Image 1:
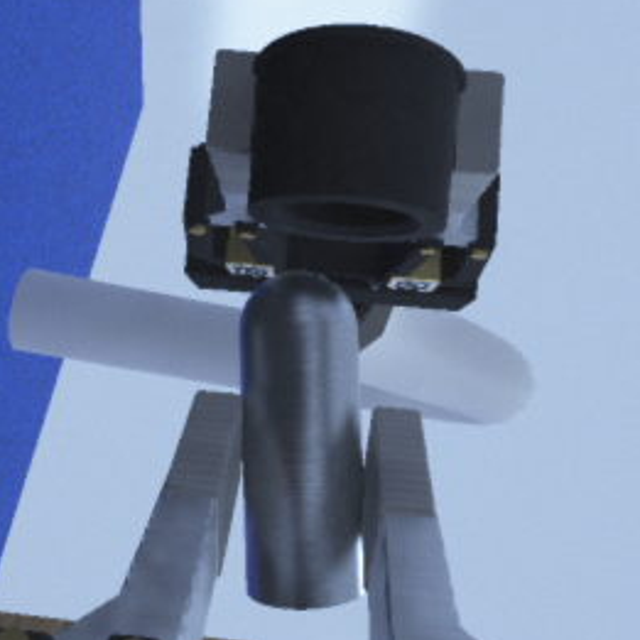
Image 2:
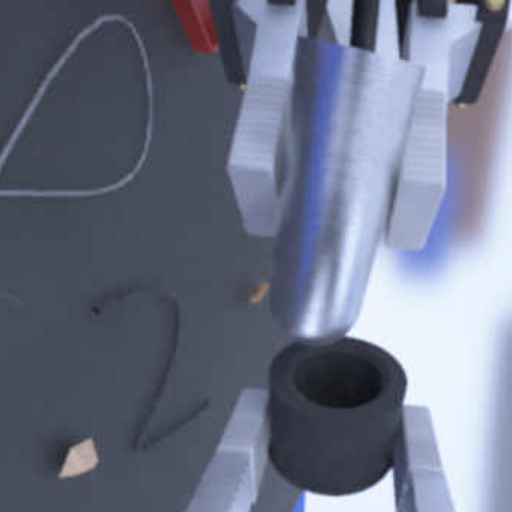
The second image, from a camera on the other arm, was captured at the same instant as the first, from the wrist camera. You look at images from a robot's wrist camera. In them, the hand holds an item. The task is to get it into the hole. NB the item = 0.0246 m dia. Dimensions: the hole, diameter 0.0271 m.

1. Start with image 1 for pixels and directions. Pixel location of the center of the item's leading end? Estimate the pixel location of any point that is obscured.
[296, 272]
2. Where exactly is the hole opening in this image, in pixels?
[345, 221]
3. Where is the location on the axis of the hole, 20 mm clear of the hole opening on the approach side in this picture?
[337, 317]
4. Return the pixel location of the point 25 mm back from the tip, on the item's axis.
[300, 393]
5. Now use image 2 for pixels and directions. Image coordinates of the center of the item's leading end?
[309, 336]
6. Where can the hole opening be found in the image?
[338, 372]
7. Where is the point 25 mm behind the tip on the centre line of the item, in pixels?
[324, 252]
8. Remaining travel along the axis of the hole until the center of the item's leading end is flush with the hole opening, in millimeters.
11.6 mm
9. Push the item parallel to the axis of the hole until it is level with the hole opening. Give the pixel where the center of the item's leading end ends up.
[307, 369]
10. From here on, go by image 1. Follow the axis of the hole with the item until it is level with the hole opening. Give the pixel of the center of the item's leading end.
[301, 217]
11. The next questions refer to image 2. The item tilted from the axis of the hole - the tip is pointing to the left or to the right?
left
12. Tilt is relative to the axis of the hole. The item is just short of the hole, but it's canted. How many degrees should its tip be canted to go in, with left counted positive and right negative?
-7°
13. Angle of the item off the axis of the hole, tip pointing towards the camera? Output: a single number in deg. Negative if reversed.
0
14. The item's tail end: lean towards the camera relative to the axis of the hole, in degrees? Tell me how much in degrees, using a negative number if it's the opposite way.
0
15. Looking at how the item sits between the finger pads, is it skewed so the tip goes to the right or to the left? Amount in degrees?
left, 7 deg
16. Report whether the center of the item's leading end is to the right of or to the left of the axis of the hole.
left
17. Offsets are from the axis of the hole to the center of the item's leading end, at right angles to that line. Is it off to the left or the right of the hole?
left
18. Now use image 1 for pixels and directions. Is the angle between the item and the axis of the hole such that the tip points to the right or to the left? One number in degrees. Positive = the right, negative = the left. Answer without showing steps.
-7
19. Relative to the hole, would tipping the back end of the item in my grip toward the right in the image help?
No
